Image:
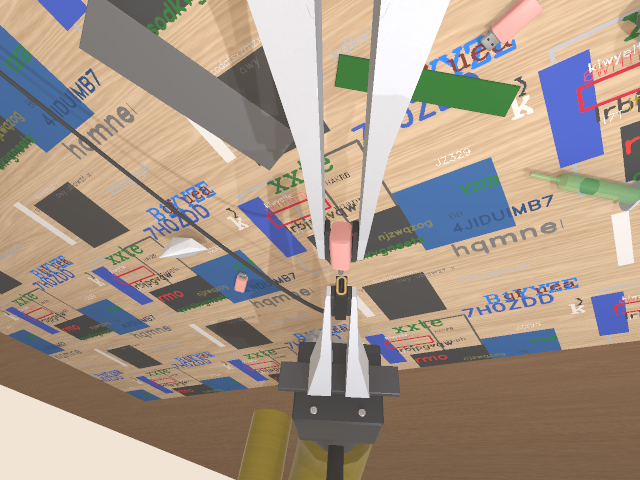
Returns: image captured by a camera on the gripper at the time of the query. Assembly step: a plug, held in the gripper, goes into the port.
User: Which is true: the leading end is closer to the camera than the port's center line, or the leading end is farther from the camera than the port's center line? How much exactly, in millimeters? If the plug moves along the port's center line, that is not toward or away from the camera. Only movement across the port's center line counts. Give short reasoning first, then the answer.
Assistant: Leading end at (341, 267), port at (341, 285)
Gap along the axis ≈ 12.3 mm
Pushed straight in, it lands at (341, 282)
Its miss has a component of 3.0 px farther from the camera
Scale that way ≈ 1.75 px/mm
Offset = 3.0 / 1.75 = 1.7 mm
=> farther, 1.7 mm
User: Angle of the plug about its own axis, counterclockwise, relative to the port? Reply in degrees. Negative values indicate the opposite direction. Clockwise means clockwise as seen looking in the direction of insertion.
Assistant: -7
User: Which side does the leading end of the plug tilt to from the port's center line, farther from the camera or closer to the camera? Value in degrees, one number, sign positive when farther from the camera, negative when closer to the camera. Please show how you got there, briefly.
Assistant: If it were straight, the plug would be seen about 35° from end-on
It's seen about 30° from end-on
Its rear end leans 35 - 30 = 5° closer to the camera, so its leading end points farther from the camera
=> 5
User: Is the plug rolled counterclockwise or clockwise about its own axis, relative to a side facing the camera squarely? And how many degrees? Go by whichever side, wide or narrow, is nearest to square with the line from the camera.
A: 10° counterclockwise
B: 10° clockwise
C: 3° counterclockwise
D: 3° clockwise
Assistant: B
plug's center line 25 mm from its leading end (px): (340, 236)
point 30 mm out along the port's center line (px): (342, 246)
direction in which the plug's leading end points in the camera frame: [0.06, 0.56, 0.82]
